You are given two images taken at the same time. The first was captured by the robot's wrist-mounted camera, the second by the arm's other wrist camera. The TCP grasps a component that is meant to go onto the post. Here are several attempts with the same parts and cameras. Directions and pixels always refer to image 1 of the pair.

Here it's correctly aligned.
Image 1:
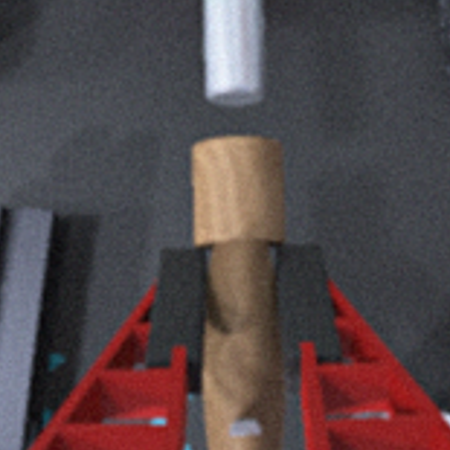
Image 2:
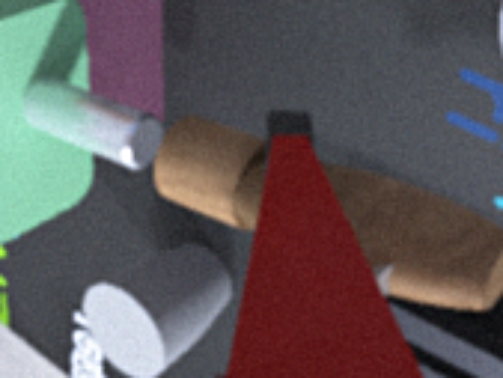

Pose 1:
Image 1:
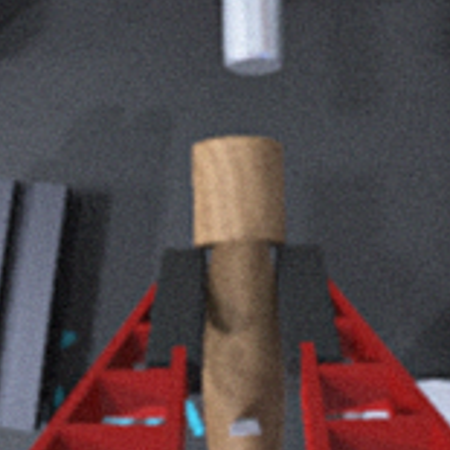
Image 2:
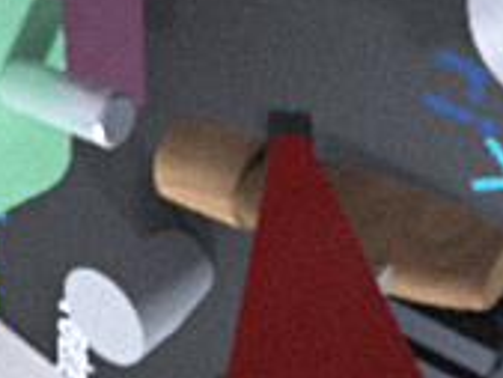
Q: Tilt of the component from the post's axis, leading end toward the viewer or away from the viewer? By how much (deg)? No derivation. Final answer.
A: 0.0°
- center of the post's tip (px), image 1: (255, 66)
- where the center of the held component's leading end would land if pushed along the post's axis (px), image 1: (235, 69)
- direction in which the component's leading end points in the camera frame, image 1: [-0.02, -0.97, 0.24]
